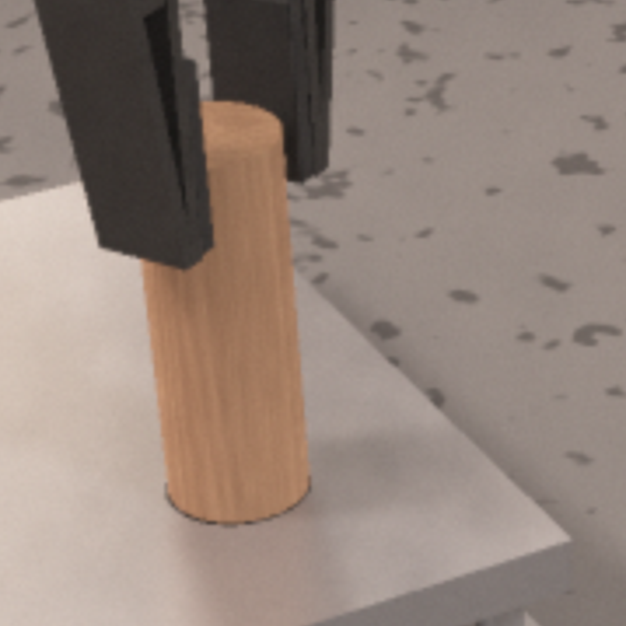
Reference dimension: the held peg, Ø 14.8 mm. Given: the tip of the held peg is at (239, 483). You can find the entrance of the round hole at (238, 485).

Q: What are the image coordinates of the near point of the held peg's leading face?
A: (243, 522)

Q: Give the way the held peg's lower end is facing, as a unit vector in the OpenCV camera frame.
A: [0.03, 0.80, 0.60]

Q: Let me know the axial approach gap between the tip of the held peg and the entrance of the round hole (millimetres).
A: 0.2

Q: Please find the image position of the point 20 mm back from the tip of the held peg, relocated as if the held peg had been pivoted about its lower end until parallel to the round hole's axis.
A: (222, 314)

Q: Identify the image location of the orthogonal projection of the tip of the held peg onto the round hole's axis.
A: (238, 483)

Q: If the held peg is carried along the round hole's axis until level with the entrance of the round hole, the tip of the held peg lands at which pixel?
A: (239, 484)
